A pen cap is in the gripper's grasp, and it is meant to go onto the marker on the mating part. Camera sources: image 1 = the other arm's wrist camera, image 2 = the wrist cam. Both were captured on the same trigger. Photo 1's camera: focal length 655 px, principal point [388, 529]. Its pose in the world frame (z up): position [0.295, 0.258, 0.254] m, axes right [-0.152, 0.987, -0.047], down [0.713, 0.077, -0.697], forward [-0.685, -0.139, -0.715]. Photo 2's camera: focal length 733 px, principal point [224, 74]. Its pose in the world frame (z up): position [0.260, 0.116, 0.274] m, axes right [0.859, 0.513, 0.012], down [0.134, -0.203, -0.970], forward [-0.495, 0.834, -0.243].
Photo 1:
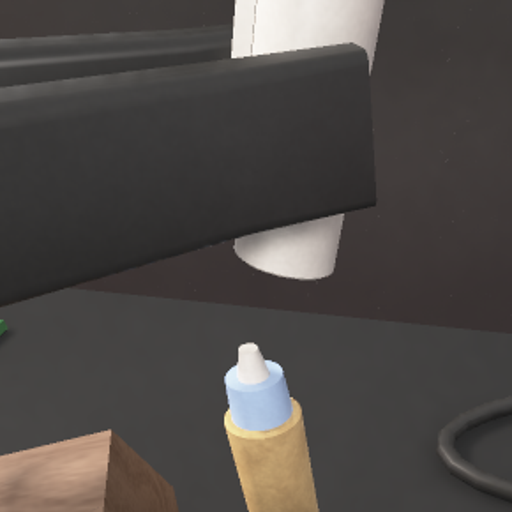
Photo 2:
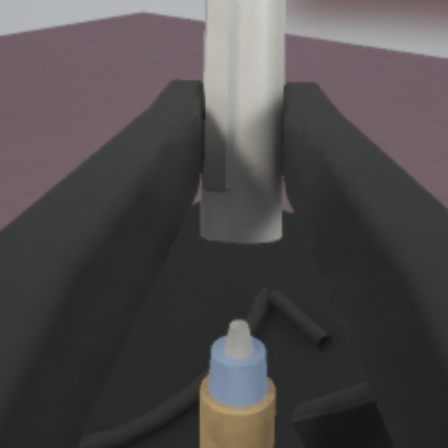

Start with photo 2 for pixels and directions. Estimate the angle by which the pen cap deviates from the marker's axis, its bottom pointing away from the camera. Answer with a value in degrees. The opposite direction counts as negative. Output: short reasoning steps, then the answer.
If it were straight, the pen cap would be seen about 63° from end-on
It's seen about 81° from end-on
Its back end leans 81 - 63 = 18° further from the camera, so its bottom points nearer to the camera
Answer: -18
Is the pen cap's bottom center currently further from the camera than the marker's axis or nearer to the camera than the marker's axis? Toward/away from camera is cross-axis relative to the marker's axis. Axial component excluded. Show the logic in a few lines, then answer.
Photo 2: bottom at [240, 236], marker at [239, 325]
Photo 1: bottom at [284, 259], marker at [248, 348]
Let g be the gap along the axis, d the offset away from photo 2's camera, and s the offset to the right in photo 2
s ≈ 0.0 mm
In photo 2 it looks 15.5 mm out along the axis: 0.84 g + 0.54 d = 15.5
In photo 1 it looks 8.3 mm across the axis (right is positive): 1.0 d + 0.09 s = 8.3
Solving: g = 13.1 mm, d = 8.3 mm
Answer: Further
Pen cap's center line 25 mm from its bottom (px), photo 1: [311, 65]
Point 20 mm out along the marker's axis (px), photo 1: [219, 222]
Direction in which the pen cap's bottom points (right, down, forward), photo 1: [-0.24, 0.75, 0.62]
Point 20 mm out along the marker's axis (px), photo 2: [240, 221]
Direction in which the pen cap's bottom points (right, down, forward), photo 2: [-0.02, 1.00, -0.06]
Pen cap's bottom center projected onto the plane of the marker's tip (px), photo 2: [239, 299]
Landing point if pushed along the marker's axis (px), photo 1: [297, 337]
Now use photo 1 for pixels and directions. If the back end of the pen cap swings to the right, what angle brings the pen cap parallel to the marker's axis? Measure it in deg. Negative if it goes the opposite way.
-17
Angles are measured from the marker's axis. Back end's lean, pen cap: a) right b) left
a
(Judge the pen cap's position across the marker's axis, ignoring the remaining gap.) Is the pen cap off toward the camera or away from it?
away
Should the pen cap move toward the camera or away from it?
toward
